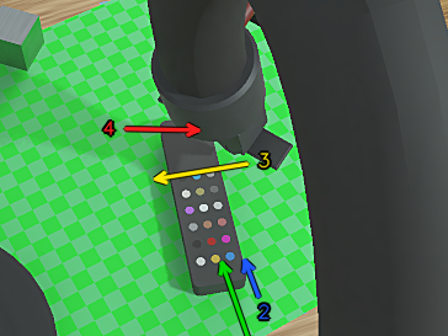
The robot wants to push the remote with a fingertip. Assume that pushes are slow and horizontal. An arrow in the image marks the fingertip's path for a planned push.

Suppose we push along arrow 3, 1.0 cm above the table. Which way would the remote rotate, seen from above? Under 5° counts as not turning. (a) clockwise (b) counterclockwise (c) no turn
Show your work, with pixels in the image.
The push goes from (247, 163) to (155, 179).
In the image, it goes mostly left.
The center of mass is at (200, 200).
The push's line passes above the center of mass.
Pushing left, above the center of mass, turns it counterclockwise.
Answer: b
